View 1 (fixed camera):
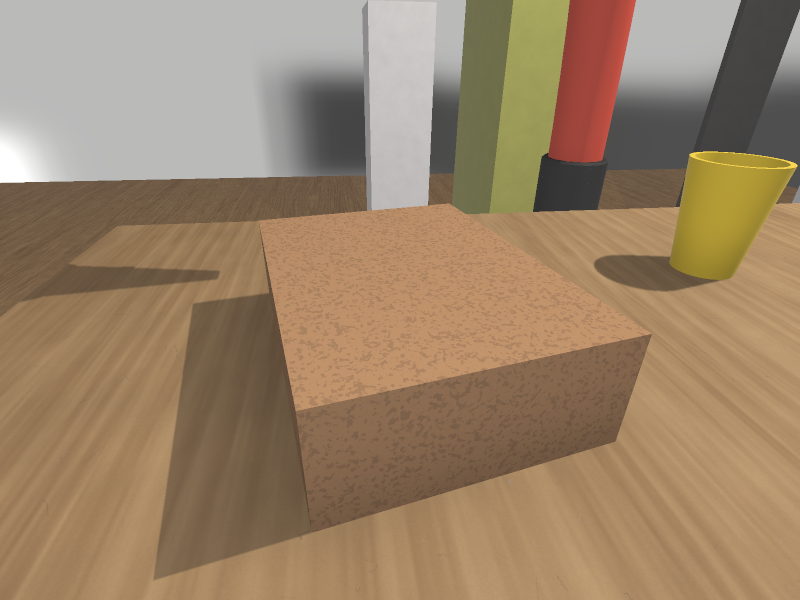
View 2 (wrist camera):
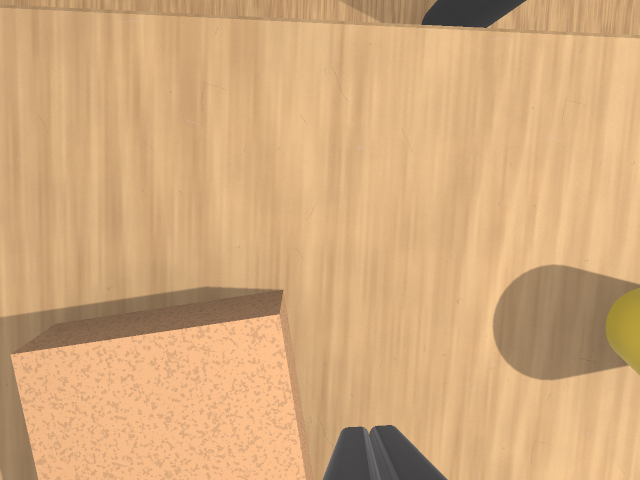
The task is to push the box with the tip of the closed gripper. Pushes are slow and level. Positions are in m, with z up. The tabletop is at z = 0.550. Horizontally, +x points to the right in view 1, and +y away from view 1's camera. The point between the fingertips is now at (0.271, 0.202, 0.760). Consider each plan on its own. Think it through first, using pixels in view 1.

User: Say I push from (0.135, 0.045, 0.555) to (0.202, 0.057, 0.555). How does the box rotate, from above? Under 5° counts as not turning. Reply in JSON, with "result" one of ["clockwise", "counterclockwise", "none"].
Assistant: Center of mass: (404, 310)
Path: (213, 397) to (368, 380)
Looking along the push, its line passes 0.024 m right of the center of mass.
Pushing on the right turns it counterclockwise.
Answer: {"result": "counterclockwise"}

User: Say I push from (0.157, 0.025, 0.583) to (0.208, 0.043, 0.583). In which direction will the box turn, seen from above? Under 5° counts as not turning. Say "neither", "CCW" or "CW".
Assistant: Center of mass: (404, 310)
Path: (238, 372) to (380, 346)
Looking along the push, its line passes 0.037 m right of the center of mass.
Pushing on the right turns it counterclockwise.
Answer: CCW

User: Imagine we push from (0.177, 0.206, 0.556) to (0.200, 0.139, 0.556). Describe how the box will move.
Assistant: Center of mass: (404, 310)
Path: (347, 254) to (373, 295)
The line of the push goes through the center of mass.
That leaves almost no lever to turn it.
Answer: It slides along with almost no turn.

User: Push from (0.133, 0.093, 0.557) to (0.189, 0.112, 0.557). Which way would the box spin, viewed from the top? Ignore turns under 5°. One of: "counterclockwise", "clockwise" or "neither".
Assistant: Center of mass: (404, 310)
Path: (242, 332) to (351, 315)
Looking along the push, its line passes 0.035 m left of the center of mass.
Pushing on the left turns it clockwise.
Answer: clockwise

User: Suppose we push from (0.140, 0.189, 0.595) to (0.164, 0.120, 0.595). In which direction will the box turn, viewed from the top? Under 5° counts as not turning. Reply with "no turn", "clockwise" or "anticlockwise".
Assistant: Center of mass: (404, 310)
Path: (289, 209) to (304, 247)
Looking along the push, its line passes 0.040 m right of the center of mass.
Pushing on the right turns it counterclockwise.
Answer: anticlockwise

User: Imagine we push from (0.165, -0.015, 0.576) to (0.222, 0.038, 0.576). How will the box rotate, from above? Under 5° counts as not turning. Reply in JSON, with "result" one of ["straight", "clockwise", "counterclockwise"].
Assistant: Center of mass: (404, 310)
Path: (226, 476) to (413, 368)
Looking along the push, its line passes 0.037 m right of the center of mass.
Pushing on the right turns it counterclockwise.
Answer: {"result": "counterclockwise"}
